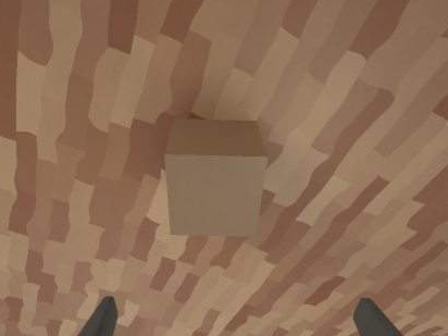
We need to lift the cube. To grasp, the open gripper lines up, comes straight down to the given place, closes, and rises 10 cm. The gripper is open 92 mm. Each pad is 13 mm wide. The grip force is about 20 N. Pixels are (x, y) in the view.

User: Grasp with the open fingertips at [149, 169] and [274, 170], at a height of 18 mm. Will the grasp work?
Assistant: Yes.
